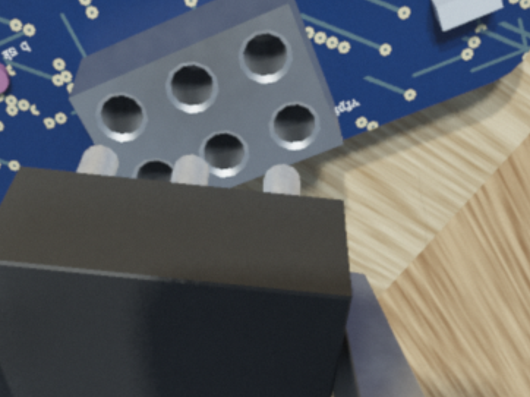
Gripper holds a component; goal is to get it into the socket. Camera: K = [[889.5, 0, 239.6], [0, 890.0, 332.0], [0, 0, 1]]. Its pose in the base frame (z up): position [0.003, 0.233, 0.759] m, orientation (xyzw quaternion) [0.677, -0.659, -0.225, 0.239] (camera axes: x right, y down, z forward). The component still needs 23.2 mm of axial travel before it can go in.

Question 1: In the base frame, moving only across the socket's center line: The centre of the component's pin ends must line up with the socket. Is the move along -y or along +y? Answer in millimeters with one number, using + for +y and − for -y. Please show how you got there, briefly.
Move right ≈ 2.1 mm, along [-0.05, -1.00, 0.00]
Move to the far side ≈ -2.3 mm, along [-1.00, 0.05, 0.00]
y: 2.1 × -1.0 + -2.3 × 0.05 = -2.2 mm
=> -2.2

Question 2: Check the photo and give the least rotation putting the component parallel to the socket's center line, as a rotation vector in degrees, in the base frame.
[3, 0, 0]

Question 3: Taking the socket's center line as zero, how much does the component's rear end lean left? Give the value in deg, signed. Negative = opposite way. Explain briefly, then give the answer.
Leading end at (189, 210)
30 mm back along its center line: (163, 349)
If it were straight, that would be at (179, 351)
The difference has a component of 15.9 px left
At about 9.16 px/mm, that's 15.9 / 9.16 = 1.7 mm
Its rear end leans asin(1.7 / 30) = 3° that way, so its leading end points right
=> 3

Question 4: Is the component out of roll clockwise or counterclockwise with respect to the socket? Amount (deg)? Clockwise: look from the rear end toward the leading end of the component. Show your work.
Across its leading end, its midline runs from (88, 200) to (288, 220)
Matched to the socket, that would run from (101, 241) to (282, 177)
So it's rolled about 28° clockwise
=> clockwise, 28°

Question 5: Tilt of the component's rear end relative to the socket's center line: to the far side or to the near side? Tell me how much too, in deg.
0°

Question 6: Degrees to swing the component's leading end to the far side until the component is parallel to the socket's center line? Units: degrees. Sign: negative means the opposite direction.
0

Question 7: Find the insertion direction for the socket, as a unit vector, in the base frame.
[0.00, 0.00, -1.00]

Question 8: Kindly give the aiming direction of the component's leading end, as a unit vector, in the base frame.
[-0.01, -0.06, -1.00]

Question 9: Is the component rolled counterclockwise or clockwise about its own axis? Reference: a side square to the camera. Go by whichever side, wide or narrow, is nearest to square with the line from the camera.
counterclockwise

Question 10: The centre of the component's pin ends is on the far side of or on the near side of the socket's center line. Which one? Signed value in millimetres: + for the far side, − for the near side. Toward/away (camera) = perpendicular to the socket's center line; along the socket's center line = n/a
2.3

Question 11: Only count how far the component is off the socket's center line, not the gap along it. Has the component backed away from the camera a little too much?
Yes
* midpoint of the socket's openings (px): (208, 121)
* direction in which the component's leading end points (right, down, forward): [0.05, -0.61, 0.79]
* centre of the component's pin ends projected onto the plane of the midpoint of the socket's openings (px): (194, 134)
